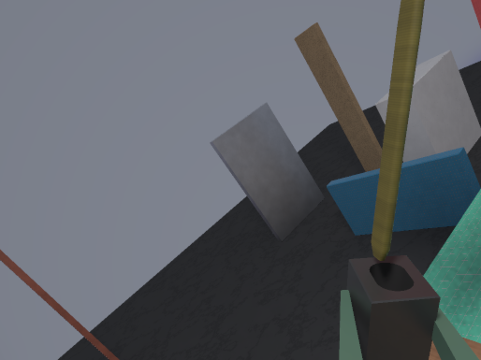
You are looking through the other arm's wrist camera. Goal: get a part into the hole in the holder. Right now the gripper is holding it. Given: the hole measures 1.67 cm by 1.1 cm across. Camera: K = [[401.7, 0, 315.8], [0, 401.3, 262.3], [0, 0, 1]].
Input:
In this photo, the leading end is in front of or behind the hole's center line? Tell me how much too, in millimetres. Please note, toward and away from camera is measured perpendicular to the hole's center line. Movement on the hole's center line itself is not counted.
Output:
behind, 6 mm
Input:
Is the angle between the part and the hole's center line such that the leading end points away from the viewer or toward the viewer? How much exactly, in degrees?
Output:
toward, 5°
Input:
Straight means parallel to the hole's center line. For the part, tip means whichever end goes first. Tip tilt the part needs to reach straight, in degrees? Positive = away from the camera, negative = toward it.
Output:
+5°
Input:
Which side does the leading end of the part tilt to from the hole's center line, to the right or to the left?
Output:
left
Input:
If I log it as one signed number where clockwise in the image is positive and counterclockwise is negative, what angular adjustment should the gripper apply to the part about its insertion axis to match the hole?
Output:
9°
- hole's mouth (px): (391, 275)
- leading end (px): (378, 257)
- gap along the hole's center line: 2 mm
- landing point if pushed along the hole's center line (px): (378, 264)
